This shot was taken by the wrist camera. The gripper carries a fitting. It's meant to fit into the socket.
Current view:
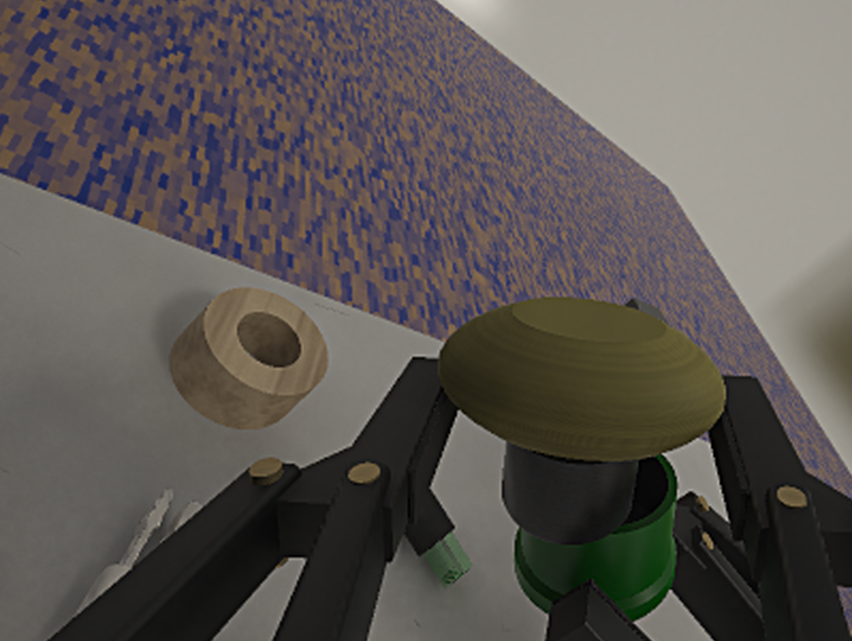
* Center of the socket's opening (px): (600, 476)
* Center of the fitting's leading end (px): (566, 496)
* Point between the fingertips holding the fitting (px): (584, 388)
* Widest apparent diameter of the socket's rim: 136 px
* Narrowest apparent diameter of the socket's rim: 91 px
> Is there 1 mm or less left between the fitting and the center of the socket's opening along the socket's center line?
Yes
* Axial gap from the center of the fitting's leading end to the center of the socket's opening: 1 mm
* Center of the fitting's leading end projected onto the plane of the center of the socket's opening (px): (566, 500)
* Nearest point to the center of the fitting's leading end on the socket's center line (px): (601, 473)
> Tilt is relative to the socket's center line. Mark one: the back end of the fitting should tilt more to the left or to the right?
left
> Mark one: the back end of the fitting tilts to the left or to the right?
right
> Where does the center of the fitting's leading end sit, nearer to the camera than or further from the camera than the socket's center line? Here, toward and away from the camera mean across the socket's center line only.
Nearer
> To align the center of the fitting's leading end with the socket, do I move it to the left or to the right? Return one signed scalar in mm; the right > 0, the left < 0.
+7
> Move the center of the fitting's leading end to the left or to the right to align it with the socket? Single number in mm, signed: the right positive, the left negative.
+7
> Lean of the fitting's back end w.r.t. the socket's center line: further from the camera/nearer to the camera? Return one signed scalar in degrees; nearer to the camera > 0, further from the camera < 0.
0
